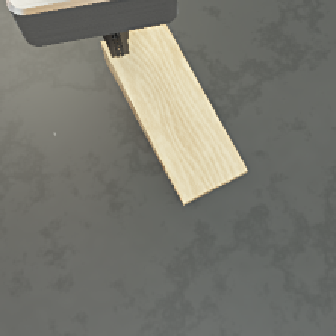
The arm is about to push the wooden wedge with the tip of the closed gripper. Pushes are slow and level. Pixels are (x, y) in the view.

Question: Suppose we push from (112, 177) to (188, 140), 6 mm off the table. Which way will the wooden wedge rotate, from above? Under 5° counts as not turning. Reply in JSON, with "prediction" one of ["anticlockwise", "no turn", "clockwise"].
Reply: {"prediction": "anticlockwise"}
